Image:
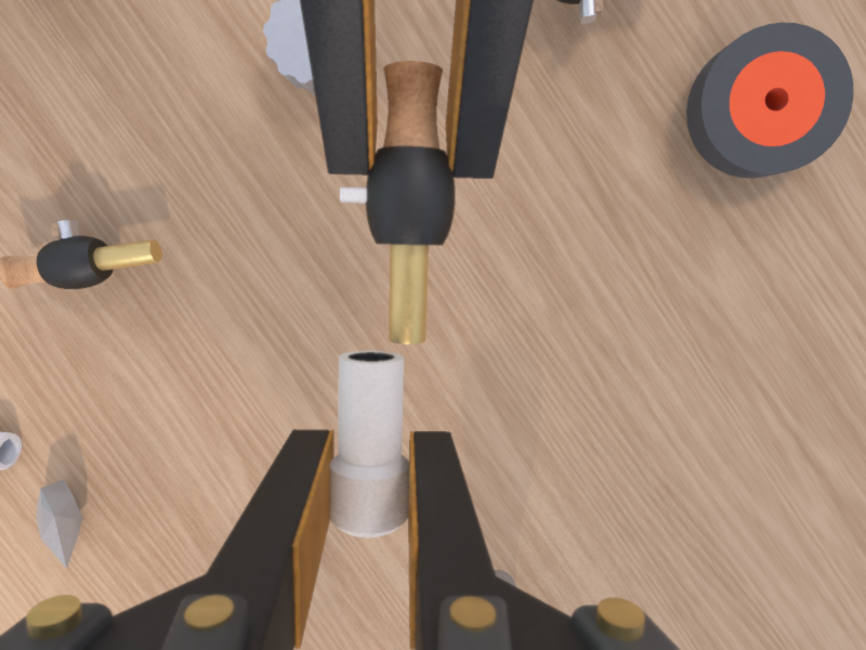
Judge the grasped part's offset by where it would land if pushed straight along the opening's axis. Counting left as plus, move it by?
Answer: 6.5 mm

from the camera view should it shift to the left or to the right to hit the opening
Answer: to the left

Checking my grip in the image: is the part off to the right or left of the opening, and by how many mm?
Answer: Right, 6.5 mm

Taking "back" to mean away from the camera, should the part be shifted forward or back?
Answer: forward

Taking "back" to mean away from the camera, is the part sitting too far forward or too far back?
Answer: too far back

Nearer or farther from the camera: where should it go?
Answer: nearer
